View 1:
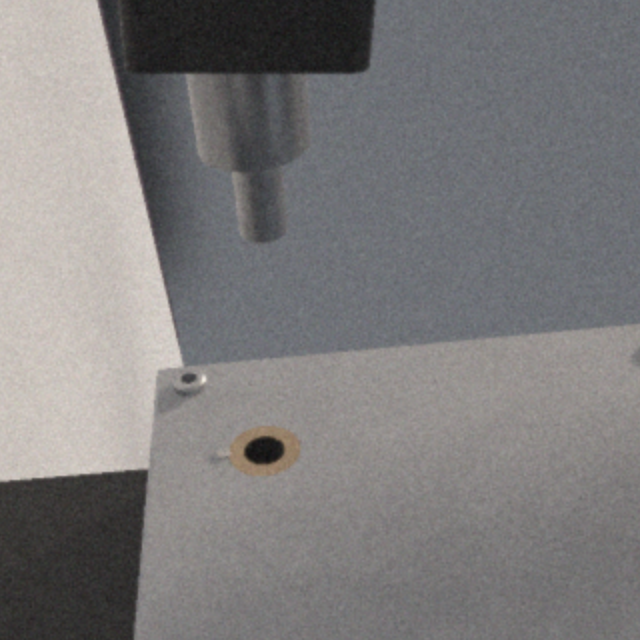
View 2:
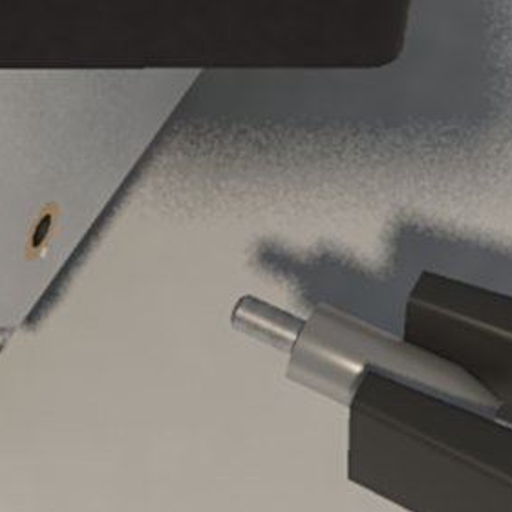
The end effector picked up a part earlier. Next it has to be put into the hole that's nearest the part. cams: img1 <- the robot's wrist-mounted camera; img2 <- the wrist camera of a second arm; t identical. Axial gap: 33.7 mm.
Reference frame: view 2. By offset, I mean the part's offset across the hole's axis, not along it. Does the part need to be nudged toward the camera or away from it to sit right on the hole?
Away from it
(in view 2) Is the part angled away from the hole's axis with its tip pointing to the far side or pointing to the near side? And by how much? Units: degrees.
0 degrees
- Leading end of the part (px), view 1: (264, 235)
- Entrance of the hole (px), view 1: (264, 450)
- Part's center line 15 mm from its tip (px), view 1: (250, 106)
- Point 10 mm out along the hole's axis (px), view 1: (256, 395)
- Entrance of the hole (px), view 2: (41, 230)
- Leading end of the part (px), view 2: (236, 308)
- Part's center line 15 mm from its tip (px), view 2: (329, 352)
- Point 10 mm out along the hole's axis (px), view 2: (97, 256)
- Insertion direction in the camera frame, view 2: [-0.87, -0.41, 0.28]
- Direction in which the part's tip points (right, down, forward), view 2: [-0.87, -0.41, 0.28]
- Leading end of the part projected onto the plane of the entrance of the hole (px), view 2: (40, 217)
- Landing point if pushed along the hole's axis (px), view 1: (288, 449)
